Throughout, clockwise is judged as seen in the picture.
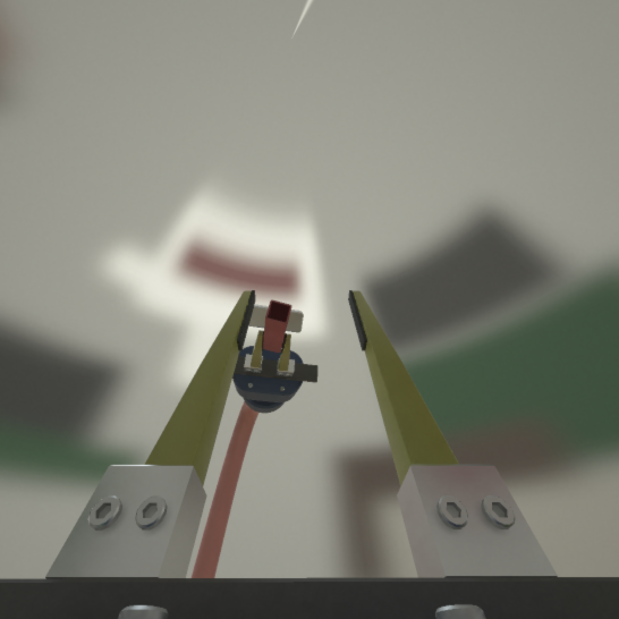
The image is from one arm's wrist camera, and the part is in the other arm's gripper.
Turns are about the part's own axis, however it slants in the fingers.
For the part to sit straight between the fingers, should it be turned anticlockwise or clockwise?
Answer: anticlockwise
